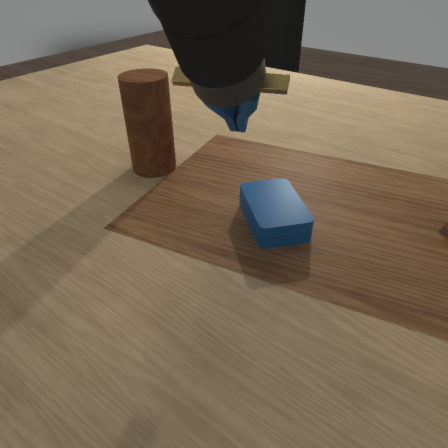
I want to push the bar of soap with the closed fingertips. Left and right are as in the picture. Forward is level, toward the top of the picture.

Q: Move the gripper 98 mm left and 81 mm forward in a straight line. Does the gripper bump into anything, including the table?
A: Yes
